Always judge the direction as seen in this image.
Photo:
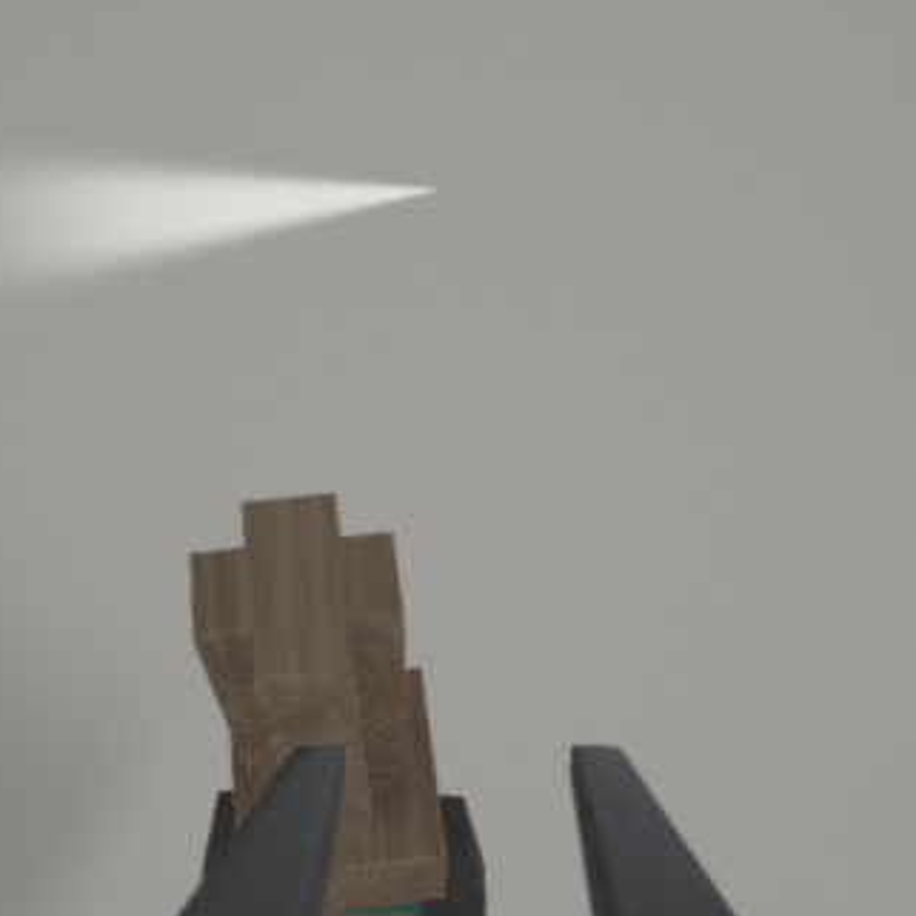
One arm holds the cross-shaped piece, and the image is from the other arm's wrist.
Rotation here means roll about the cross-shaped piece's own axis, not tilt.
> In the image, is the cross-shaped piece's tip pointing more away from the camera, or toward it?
Toward
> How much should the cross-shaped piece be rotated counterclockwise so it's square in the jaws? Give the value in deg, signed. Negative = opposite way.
-8
